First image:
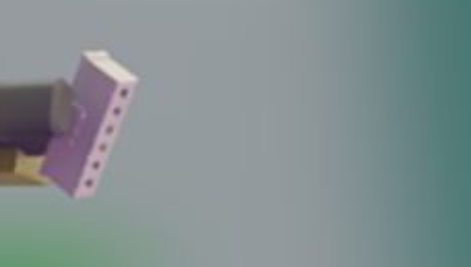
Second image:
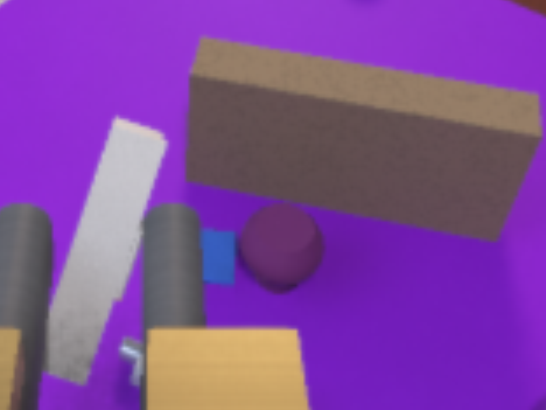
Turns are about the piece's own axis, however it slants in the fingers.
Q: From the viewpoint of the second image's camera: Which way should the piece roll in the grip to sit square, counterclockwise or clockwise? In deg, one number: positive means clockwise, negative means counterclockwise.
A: -19

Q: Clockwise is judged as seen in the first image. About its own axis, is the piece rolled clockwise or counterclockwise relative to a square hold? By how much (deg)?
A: 19° counterclockwise

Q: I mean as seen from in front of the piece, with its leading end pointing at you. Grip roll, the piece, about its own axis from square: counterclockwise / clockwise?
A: counterclockwise
